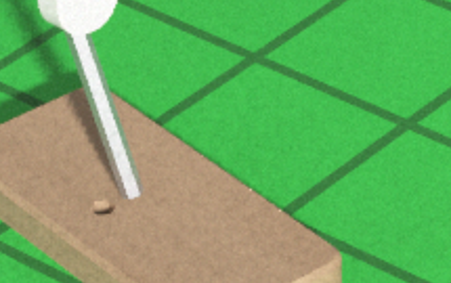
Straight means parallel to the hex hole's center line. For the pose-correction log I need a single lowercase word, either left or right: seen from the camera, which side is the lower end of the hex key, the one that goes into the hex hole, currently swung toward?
right

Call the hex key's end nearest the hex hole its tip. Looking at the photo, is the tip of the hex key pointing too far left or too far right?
It's pointing too far right.

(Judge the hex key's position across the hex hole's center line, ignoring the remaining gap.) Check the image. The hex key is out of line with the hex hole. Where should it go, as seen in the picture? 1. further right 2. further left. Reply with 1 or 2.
2

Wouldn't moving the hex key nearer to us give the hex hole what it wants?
Yes

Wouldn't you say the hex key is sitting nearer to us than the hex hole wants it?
No

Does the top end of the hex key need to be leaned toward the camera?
Yes

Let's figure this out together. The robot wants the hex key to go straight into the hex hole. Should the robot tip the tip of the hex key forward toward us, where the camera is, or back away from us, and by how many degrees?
Back away from us, 13 degrees.
